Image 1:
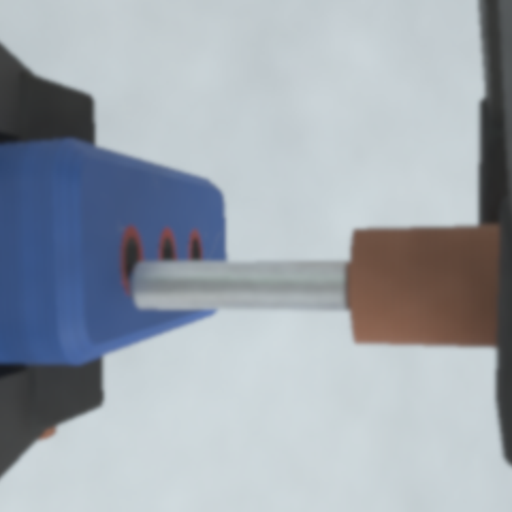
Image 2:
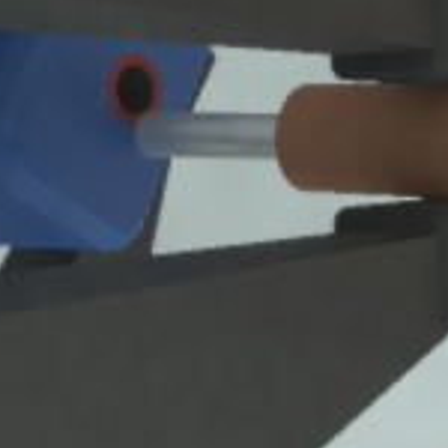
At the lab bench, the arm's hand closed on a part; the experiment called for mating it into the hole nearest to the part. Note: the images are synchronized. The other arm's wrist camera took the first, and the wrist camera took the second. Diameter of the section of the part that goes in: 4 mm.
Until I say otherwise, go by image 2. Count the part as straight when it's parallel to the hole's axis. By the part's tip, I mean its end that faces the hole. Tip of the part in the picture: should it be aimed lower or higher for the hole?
lower
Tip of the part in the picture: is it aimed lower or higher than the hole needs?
higher
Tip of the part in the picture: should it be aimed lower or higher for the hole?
lower
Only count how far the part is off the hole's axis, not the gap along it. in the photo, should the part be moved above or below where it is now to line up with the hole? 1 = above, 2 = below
1
